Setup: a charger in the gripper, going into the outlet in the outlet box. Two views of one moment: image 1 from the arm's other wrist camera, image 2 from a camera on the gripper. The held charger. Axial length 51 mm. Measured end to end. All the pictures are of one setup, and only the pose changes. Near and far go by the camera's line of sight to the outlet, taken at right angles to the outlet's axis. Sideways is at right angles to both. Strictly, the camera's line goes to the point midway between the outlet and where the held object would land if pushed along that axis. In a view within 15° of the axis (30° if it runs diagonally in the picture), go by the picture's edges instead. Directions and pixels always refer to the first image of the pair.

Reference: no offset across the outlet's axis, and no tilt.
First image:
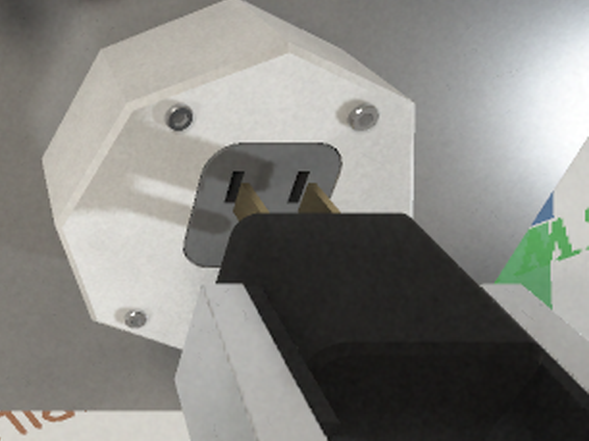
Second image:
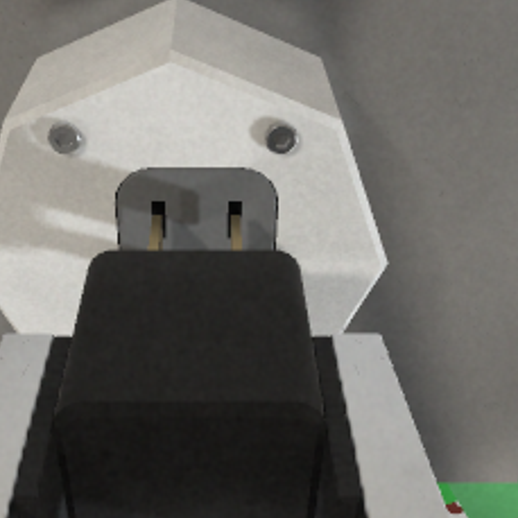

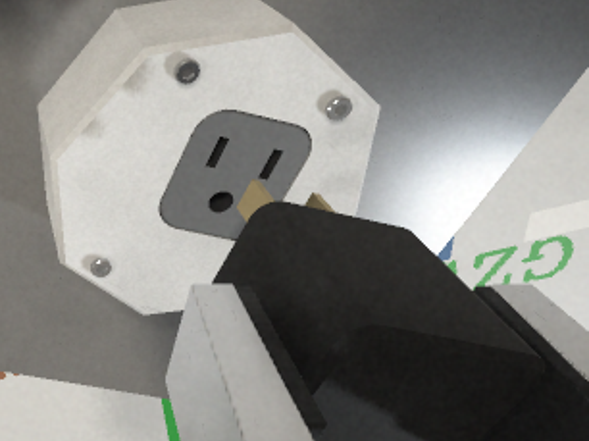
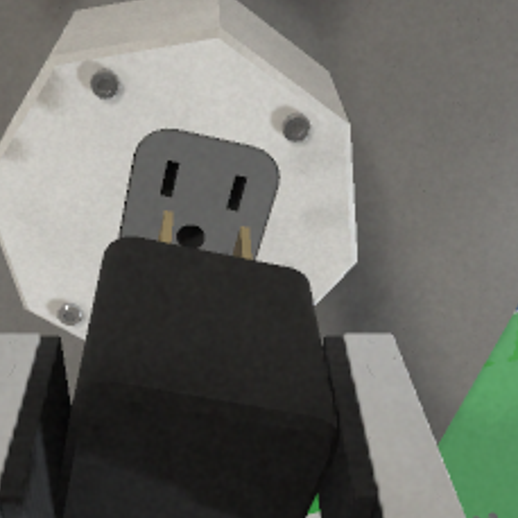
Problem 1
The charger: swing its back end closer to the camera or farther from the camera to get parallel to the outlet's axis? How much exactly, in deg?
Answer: 0°
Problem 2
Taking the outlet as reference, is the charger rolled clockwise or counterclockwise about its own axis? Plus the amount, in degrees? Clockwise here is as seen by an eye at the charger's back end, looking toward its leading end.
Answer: 0°
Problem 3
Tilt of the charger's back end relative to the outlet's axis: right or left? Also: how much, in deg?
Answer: 0°
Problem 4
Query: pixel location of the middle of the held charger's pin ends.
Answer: (263, 221)
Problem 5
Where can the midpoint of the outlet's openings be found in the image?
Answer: (233, 179)
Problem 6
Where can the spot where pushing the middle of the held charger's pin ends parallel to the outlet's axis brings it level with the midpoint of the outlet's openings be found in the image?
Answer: (232, 178)
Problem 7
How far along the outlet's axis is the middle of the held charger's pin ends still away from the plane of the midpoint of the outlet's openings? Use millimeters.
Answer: 18.3 mm

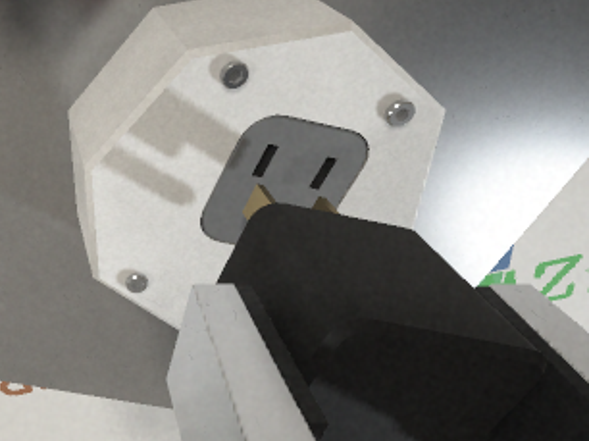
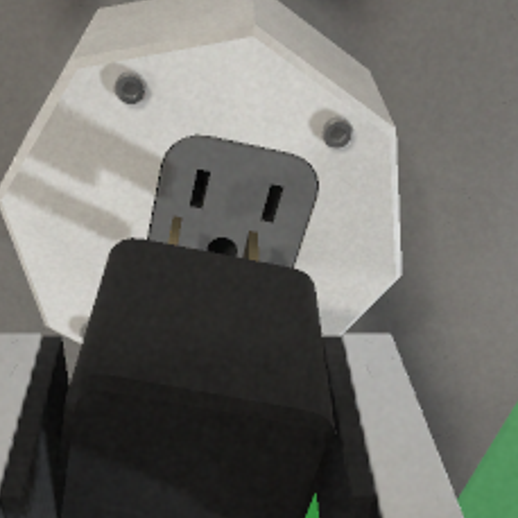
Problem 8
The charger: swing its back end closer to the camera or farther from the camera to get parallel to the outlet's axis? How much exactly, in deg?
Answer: 2° farther
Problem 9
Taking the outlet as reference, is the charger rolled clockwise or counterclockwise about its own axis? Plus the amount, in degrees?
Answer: 1° counterclockwise
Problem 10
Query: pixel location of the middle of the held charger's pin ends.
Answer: (270, 226)
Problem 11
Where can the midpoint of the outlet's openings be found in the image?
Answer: (281, 189)
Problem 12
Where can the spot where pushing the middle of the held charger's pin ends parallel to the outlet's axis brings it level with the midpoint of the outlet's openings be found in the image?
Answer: (257, 206)
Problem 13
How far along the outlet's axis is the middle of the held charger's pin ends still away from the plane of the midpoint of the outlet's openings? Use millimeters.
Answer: 8.1 mm
